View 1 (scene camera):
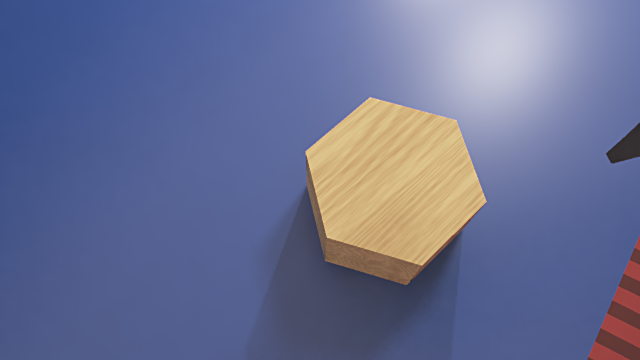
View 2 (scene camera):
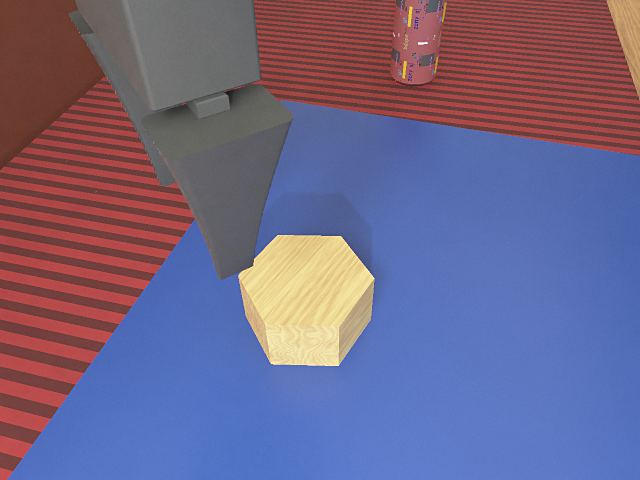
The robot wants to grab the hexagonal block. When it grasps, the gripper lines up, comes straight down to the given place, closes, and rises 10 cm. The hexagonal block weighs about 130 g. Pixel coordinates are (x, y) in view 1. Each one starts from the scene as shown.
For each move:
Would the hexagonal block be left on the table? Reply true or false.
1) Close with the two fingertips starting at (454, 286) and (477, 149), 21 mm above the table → true
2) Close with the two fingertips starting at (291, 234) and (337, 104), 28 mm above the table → true
